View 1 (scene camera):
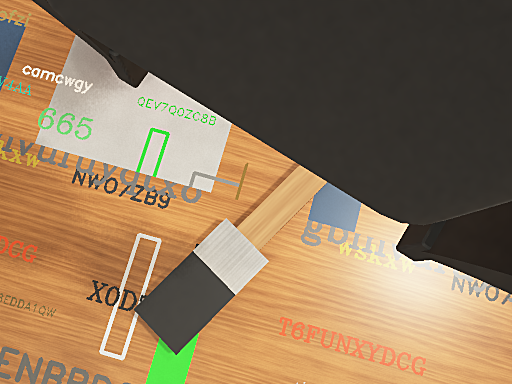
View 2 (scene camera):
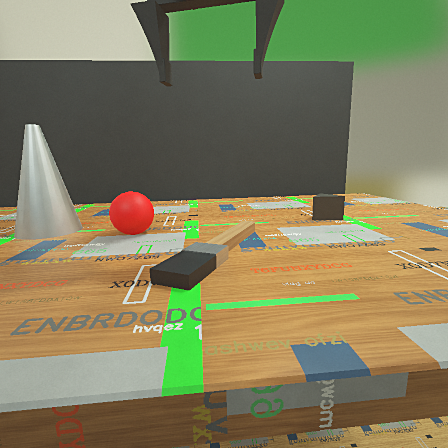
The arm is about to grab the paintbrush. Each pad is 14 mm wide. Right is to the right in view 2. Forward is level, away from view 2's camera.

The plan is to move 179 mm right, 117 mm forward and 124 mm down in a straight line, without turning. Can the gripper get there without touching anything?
Yes.
